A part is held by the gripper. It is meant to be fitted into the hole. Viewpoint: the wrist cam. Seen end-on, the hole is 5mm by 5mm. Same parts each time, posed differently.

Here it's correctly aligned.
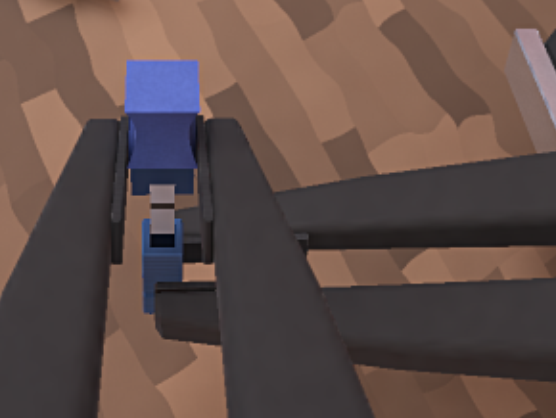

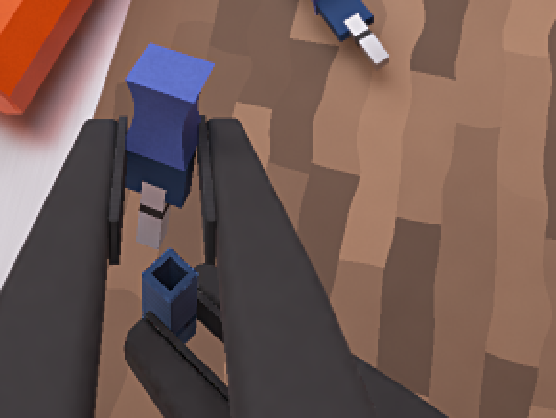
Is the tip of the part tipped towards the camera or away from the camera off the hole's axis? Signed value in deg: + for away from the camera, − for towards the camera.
-9

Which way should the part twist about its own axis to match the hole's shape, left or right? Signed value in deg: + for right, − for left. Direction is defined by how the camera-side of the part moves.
-23

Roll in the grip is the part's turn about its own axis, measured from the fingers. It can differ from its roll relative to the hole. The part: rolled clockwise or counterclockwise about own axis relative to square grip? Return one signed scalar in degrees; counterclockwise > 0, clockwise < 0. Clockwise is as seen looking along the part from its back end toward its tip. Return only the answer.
-22
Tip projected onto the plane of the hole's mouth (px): [151, 254]

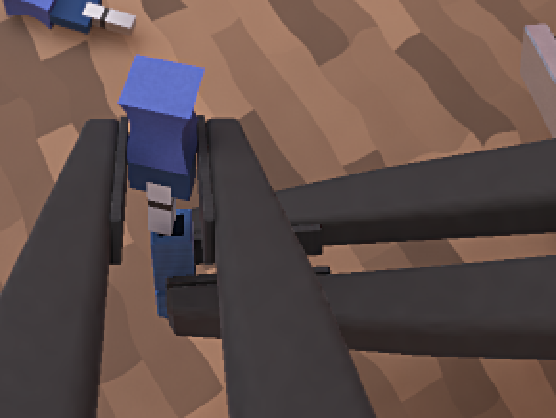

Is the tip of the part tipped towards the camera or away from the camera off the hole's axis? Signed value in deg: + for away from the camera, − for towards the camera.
8

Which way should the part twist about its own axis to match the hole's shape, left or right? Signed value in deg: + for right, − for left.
15

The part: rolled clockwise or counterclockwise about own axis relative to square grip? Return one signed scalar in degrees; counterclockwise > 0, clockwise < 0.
-15
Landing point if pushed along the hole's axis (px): [162, 225]

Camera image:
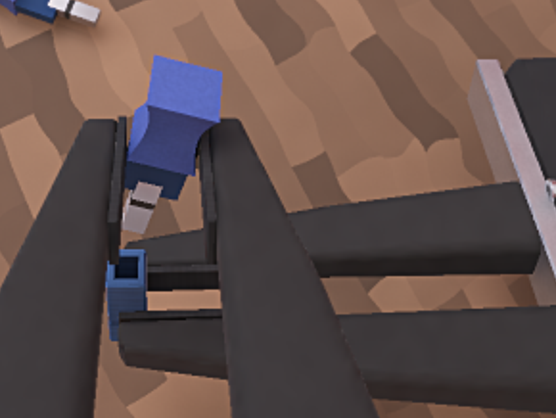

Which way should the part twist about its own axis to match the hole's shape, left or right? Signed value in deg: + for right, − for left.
7

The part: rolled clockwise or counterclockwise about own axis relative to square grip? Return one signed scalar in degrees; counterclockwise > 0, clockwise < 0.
-7
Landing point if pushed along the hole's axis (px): [135, 267]

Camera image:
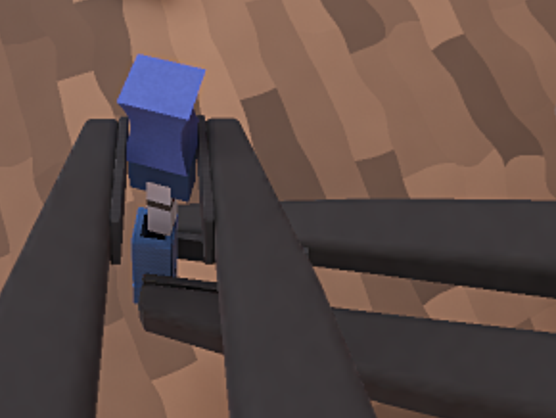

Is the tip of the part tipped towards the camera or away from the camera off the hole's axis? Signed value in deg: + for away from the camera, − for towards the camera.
0

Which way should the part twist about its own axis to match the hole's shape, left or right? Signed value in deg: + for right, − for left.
8

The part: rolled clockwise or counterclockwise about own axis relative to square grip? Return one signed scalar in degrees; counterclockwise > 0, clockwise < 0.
-17
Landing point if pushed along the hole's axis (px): [162, 223]

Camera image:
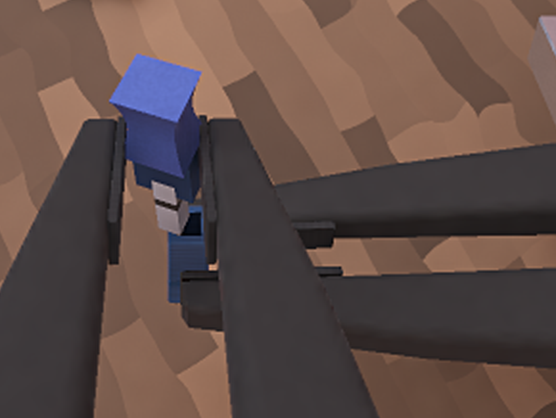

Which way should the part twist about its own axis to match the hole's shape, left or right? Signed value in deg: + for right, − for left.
24

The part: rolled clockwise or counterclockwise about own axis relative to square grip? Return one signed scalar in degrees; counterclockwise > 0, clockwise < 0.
-24
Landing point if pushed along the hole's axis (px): [174, 223]

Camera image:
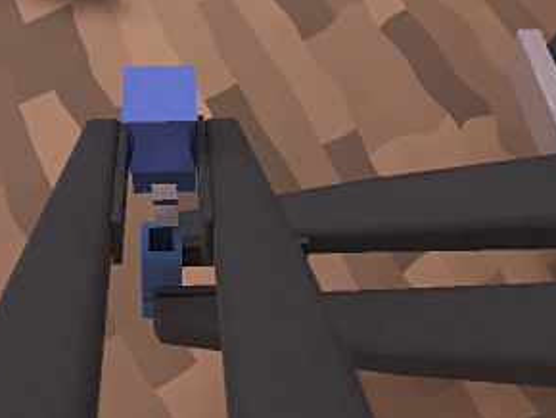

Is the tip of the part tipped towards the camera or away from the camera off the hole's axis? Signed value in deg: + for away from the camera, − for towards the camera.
4

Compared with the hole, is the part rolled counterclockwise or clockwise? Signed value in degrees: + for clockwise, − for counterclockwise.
0

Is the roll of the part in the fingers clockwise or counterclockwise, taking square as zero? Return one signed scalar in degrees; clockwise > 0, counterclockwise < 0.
0
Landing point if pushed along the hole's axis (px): [166, 223]

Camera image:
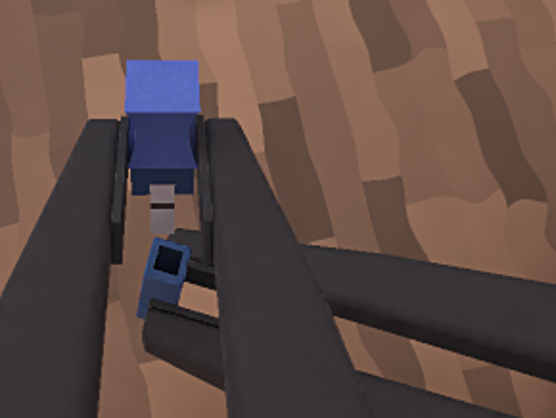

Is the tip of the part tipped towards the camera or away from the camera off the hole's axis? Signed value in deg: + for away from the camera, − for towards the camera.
-6

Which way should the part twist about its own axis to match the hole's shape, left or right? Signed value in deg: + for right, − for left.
-15

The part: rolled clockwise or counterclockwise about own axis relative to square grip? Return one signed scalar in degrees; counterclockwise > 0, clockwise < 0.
0
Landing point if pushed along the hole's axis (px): [158, 244]
